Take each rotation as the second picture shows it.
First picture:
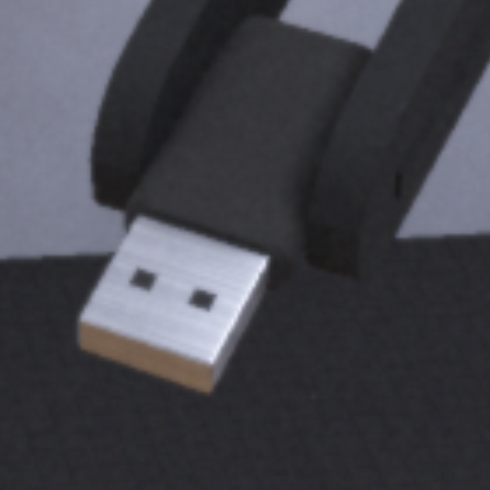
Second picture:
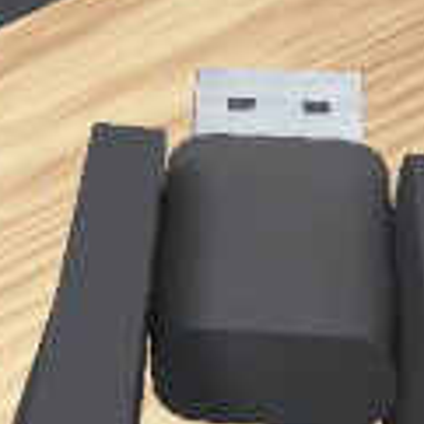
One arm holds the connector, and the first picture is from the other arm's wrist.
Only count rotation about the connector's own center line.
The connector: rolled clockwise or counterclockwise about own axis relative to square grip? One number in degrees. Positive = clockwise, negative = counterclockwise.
-3
